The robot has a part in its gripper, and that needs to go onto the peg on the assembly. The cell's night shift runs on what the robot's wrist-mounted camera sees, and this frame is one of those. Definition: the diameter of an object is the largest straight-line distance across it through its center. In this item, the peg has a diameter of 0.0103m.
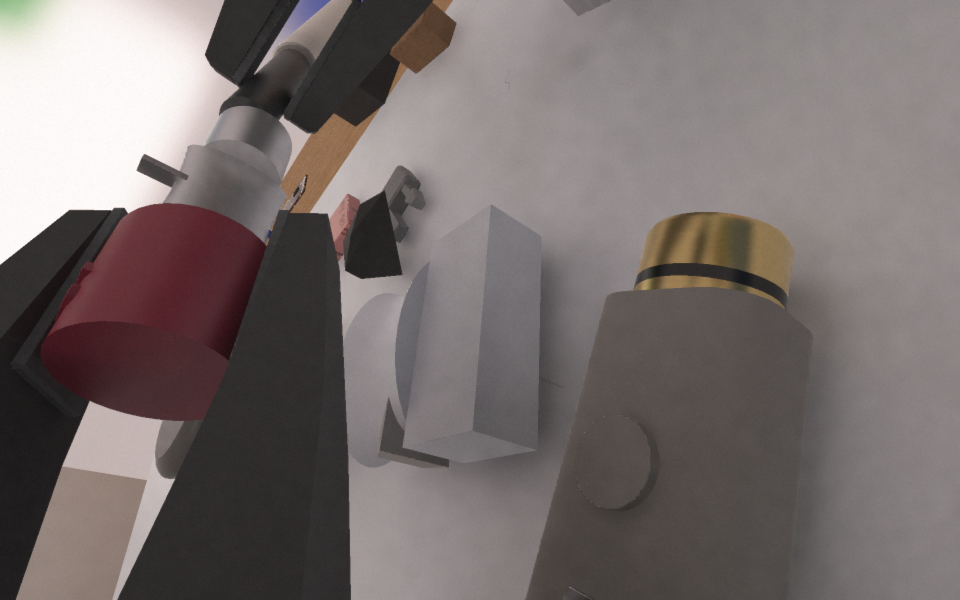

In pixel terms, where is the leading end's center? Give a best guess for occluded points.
[254, 139]

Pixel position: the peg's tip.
[242, 123]

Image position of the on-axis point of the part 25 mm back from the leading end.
[220, 215]

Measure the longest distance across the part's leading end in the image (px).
82

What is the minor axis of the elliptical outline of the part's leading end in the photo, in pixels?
58

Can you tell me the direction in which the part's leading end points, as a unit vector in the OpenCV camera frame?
[-0.04, -0.75, 0.65]

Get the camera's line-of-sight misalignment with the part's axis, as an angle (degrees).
37

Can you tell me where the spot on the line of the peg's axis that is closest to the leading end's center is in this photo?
[238, 127]

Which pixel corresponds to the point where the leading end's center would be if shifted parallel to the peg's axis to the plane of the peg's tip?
[258, 134]

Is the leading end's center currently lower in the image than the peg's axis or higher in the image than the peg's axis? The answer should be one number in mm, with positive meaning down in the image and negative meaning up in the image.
2.5

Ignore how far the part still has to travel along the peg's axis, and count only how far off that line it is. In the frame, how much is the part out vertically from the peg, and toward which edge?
2.5 mm, toward the bottom edge

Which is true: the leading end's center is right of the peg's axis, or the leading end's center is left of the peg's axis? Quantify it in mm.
2.6 mm right

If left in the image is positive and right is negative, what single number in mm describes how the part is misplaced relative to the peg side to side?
-2.6 mm

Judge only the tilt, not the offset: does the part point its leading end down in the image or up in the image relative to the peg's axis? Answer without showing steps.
Up
